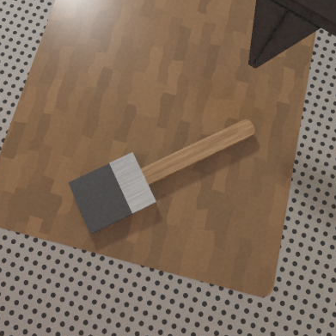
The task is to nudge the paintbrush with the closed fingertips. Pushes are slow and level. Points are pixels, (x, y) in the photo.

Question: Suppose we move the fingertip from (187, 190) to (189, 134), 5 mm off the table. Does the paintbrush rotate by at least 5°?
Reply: Yes
